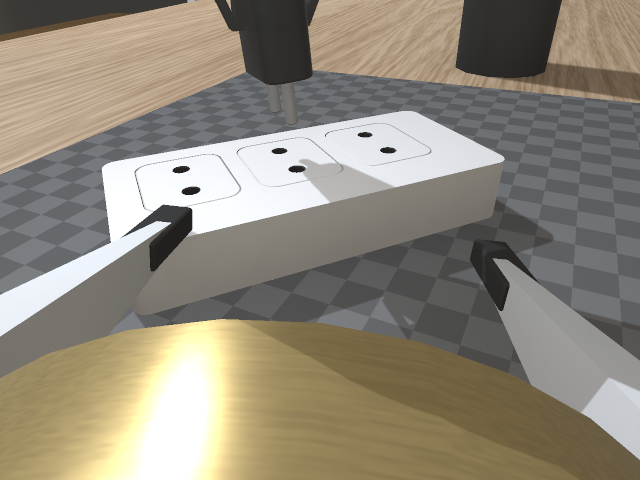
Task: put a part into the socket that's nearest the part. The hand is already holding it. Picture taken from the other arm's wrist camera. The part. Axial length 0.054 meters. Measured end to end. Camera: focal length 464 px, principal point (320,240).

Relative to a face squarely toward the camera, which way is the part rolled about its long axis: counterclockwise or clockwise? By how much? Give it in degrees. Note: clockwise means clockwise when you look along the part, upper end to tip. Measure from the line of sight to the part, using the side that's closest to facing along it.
counterclockwise, 16°
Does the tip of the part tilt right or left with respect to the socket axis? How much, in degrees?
right, 4°
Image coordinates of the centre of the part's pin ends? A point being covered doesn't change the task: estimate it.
(284,117)
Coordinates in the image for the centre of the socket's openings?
(287,159)
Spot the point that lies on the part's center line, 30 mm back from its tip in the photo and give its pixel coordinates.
(271,28)
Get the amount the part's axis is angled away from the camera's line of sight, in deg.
74°
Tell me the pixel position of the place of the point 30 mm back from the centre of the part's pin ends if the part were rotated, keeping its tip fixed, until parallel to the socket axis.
(278,28)
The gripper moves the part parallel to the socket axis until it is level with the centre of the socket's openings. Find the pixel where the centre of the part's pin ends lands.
(286,158)
